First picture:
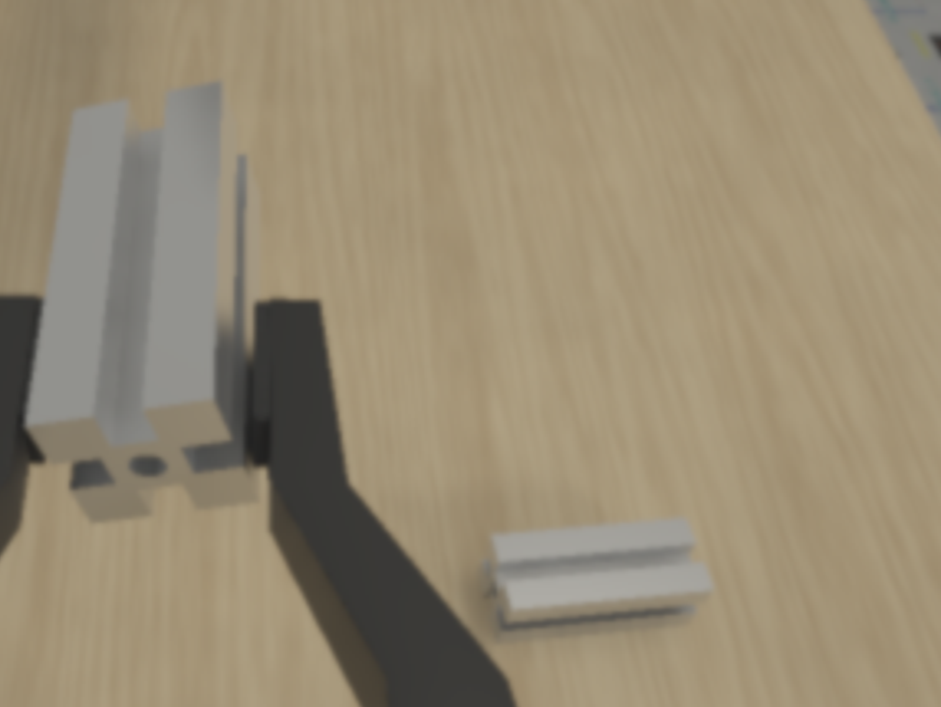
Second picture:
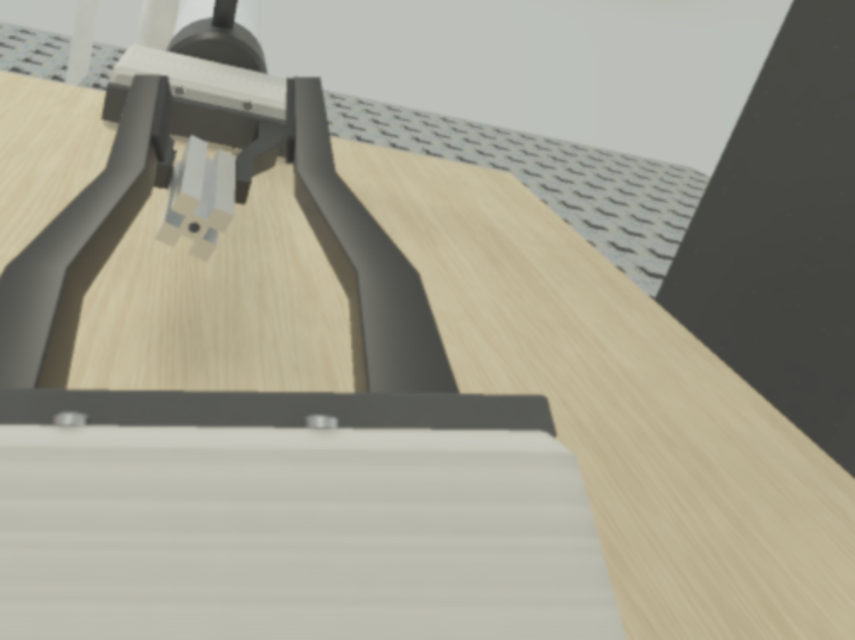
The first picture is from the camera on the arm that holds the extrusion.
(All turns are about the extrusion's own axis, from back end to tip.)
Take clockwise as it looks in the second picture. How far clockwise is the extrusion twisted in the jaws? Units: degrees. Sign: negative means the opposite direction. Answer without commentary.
15

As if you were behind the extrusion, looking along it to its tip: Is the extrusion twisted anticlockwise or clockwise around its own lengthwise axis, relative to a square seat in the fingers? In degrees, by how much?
anticlockwise, 15°
